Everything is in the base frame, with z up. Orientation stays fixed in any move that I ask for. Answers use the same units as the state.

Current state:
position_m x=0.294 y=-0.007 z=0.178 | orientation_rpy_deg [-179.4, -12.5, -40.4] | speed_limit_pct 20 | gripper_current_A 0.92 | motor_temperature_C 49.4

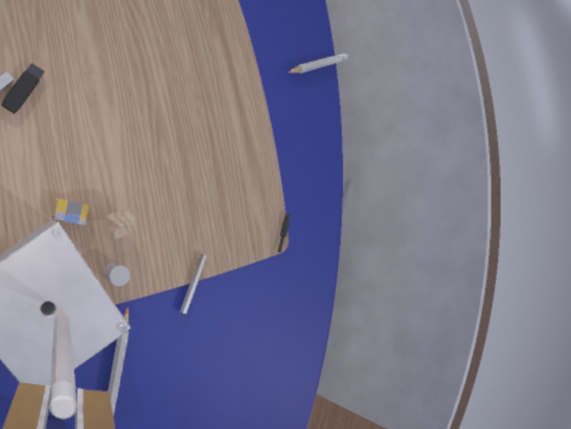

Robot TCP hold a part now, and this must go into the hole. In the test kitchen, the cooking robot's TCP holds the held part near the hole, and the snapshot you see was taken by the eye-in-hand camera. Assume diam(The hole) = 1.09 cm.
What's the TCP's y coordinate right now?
-0.007 m

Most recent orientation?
[-179.4, -12.5, -40.4]
